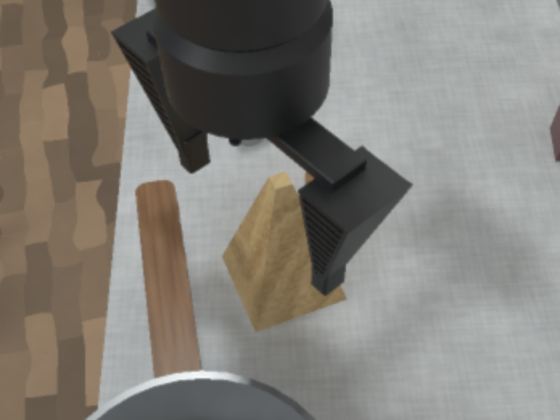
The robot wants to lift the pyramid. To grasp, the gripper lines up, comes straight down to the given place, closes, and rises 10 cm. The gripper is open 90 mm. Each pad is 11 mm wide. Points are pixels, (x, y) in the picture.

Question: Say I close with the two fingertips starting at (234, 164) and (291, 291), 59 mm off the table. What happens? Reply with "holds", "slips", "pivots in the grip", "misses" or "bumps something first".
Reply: holds
